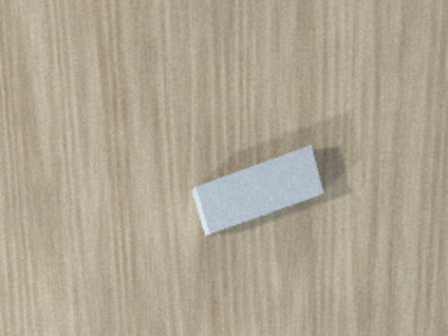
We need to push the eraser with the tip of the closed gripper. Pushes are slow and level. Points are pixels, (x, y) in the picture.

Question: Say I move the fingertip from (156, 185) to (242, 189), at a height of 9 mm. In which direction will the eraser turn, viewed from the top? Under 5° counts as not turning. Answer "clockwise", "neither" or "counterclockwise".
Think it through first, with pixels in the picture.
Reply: In the picture, it goes mostly right.
The center of mass is at (256, 192).
The push's line passes through the center of mass.
Pushing right, through the center of mass, slides it with almost no turn.
Answer: neither
